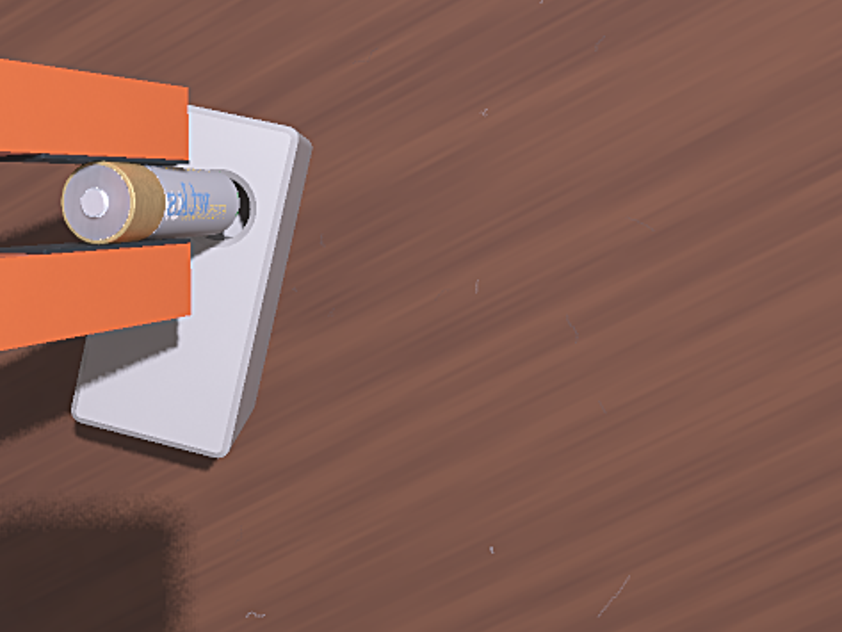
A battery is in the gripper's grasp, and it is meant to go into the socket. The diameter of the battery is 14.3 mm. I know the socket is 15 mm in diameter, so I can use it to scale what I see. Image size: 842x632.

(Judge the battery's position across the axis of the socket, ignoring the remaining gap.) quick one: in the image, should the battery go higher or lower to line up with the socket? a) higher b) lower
b
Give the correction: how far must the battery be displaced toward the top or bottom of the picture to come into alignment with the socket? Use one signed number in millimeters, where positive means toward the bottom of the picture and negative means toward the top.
+1.4 mm
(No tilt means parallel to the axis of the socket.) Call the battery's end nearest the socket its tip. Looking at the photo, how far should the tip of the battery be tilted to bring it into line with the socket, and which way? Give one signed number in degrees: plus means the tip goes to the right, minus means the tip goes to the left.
-12.6°
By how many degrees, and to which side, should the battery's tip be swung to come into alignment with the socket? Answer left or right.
12.6 degrees, left
